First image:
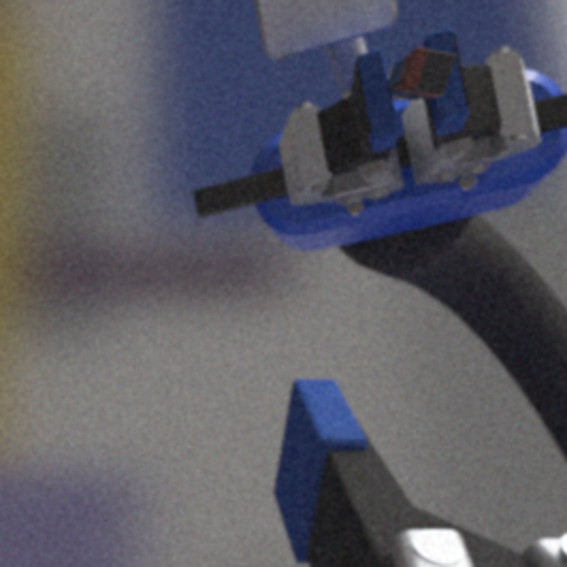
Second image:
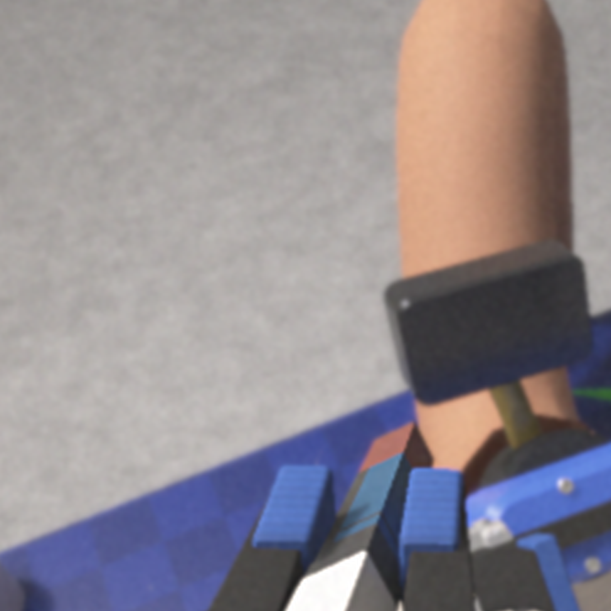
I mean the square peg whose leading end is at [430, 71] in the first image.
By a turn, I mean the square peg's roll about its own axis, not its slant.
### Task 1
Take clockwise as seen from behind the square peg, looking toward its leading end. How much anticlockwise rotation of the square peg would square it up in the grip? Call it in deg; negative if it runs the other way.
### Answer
-27
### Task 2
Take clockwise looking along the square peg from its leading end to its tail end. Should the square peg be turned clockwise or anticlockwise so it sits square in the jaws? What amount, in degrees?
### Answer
anticlockwise, 27°
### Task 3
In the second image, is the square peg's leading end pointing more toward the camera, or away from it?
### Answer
away
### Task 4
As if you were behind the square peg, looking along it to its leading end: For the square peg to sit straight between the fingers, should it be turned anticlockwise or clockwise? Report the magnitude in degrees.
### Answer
clockwise, 27°
